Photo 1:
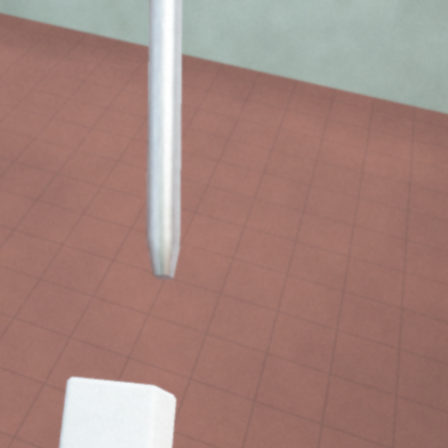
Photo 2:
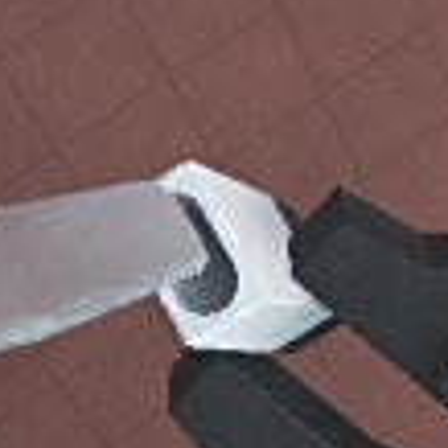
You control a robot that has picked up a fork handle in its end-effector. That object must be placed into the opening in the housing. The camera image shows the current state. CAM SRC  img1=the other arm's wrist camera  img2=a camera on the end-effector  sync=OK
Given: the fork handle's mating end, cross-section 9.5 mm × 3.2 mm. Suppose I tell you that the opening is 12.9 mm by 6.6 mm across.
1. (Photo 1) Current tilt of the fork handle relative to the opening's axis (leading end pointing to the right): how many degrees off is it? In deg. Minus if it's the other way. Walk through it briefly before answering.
Leading end at [163, 277]
20 mm back along its center line: [165, 110]
If it were straight, that would be at [177, 119]
The difference has a component of 13.9 px to the left
At about 8.27 px/mm, that's 13.9 / 8.27 = 1.7 mm
Its rear end leans asin(1.7 / 20) = 5° that way, so its leading end points to the right
Answer: +5
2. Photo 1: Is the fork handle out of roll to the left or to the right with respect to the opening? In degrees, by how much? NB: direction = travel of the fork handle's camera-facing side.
2 degrees right
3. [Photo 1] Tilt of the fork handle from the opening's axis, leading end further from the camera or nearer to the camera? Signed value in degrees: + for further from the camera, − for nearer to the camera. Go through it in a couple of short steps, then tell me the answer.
Leading end at [163, 277]
20 mm back along its center line: [165, 110]
If it were straight, that would be at [177, 119]
The difference has a component of 9.2 px nearer to the camera
At about 3.76 px/mm, that's 9.2 / 3.76 = 2.4 mm
Its rear end leans asin(2.4 / 20) = 7° that way, so its leading end points further from the camera
Answer: +7
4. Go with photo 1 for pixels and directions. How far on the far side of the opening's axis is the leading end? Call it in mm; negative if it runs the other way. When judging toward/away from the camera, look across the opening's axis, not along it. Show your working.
Photo 1: leading end at [163, 277], opening at [126, 386]
Photo 2: leading end at [180, 224], opening at [189, 253]
Let g be the gap along the axis, d the offset away from photo 1's camera, and s the offset to the right in photo 1
s ≈ 3.0 mm
In photo 1 it looks 13.0 mm out along the axis: 1.0 g - 0.05 d = 13.0
In photo 2 it looks 1.4 mm out along the axis: 0.25 g + 0.8 d - 0.54 s = 1.4
Solving: g = 13.0 mm, d = -0.3 mm
Answer: -0.3
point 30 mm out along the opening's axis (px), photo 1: [151, 140]
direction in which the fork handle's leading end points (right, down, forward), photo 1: [-0.02, 0.99, -0.12]
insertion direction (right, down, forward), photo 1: [-0.12, 0.96, -0.23]
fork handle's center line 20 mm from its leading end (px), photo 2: [122, 242]
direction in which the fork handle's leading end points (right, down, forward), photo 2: [0.14, -0.16, 0.98]
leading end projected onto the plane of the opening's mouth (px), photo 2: [213, 235]
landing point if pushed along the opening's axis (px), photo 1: [152, 389]
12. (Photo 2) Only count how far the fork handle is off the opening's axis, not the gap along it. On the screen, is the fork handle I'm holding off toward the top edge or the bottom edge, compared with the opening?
top
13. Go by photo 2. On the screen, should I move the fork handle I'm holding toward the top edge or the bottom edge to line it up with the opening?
bottom
